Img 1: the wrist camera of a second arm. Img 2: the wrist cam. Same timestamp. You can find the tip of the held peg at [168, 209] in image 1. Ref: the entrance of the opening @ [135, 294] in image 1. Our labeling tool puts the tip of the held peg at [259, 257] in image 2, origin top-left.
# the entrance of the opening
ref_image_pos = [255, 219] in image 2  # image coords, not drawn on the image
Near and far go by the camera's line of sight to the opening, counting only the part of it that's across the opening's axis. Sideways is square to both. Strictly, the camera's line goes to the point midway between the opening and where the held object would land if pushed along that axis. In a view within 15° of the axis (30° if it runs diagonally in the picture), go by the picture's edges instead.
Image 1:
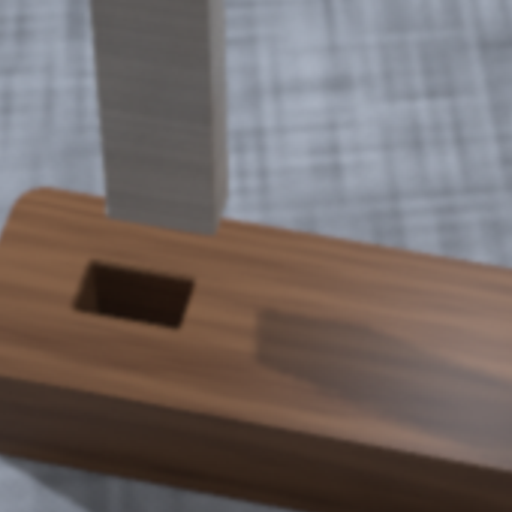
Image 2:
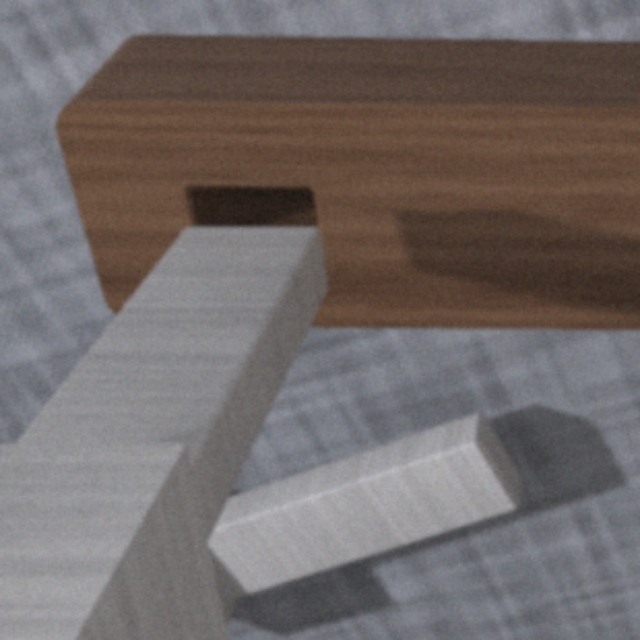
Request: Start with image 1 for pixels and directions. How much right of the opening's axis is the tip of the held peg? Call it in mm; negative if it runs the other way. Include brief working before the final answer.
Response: Tip at [168, 209], opening at [135, 294]
Gap along the axis ≈ 16.0 mm
Pushed straight in, it lands at [175, 278]
Its miss has a component of 42.4 px right
Scale that way ≈ 7.23 px/mm
Offset = 42.4 / 7.23 = 5.9 mm
Answer: 5.9

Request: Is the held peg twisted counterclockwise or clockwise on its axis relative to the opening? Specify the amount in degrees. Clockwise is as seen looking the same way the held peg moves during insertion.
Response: counterclockwise, 1 degree

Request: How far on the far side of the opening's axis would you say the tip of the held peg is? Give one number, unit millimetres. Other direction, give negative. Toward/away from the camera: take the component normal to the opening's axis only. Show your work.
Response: Image 1: tip at [168, 209], opening at [135, 294]
Image 2: tip at [259, 257], opening at [255, 219]
Let g be the gap along the axis, d the offset away from image 1's camera, and s the offset to the right in image 1
s ≈ 5.9 mm
In image 1 it looks 10.5 mm out along the axis: 0.58 g + 0.82 d - 0.02 s = 10.5
In image 2 it looks 3.7 mm out along the axis: 0.53 g - 0.5 d - 0.68 s = 3.7
Solving: g = 16.1 mm, d = 1.6 mm
Answer: 1.6

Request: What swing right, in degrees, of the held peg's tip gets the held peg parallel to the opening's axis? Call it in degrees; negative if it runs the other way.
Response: 2

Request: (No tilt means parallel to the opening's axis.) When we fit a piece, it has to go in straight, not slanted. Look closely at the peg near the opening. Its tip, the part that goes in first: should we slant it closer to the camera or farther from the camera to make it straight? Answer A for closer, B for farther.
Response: B

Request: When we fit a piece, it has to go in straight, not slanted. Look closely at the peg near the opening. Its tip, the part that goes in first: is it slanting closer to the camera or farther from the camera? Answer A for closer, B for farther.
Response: A

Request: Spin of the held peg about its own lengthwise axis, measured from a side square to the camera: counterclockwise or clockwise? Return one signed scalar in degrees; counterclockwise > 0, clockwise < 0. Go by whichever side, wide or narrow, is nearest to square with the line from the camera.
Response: -18
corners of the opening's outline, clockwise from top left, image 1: [91, 260], [196, 279], [179, 328], [73, 308]
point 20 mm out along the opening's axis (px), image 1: [123, 206]
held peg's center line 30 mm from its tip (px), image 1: [159, 42]
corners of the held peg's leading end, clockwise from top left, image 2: [192, 229], [316, 229], [324, 284], [203, 284]
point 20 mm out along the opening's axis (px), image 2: [213, 303]
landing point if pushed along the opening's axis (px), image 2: [289, 192]
